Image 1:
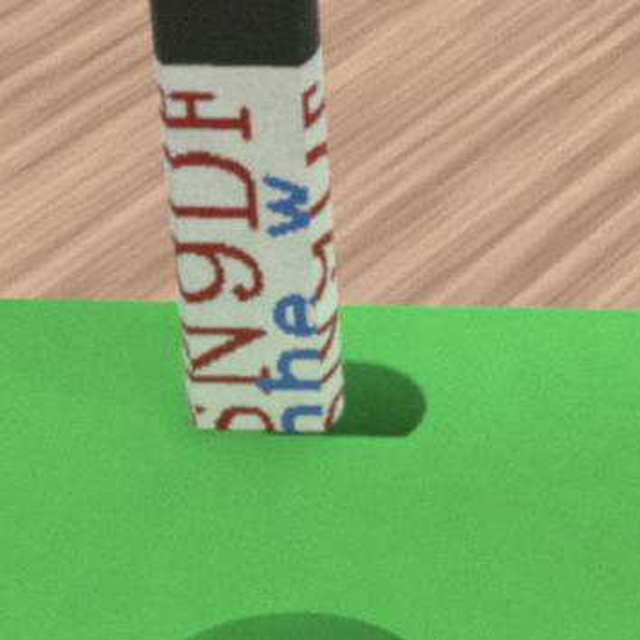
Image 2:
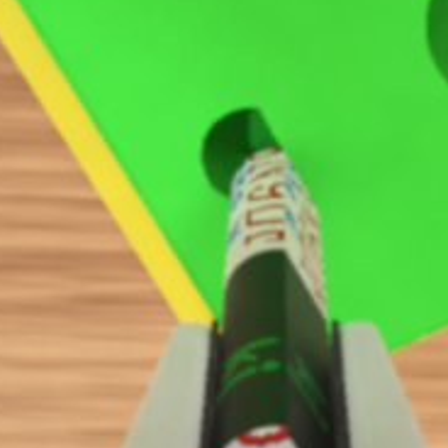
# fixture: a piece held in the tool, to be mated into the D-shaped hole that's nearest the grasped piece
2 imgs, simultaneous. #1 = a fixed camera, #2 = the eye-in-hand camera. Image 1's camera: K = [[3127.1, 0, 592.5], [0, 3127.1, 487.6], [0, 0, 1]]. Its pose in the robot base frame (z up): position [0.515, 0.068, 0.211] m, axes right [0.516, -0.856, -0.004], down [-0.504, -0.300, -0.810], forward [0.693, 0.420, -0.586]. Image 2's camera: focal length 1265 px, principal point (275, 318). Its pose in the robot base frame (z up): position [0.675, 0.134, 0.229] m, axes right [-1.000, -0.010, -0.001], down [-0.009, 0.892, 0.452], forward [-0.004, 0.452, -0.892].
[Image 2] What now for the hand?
Move the piece 3.6 mm to the left and 4.7 mm toward the viewer. Then push it straight in.
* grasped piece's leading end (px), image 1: (266, 408)
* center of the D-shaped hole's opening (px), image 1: (342, 405)
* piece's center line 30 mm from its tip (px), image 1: (239, 67)
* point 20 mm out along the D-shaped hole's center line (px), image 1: (328, 184)
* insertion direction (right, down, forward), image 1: [0.00, 0.81, 0.59]
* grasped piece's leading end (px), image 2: (277, 192)
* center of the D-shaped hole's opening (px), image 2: (251, 157)
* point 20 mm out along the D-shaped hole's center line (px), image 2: (248, 216)
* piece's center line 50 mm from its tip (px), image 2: (279, 382)
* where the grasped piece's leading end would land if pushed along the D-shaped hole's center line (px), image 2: (277, 191)
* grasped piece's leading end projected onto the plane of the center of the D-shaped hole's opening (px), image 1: (266, 409)
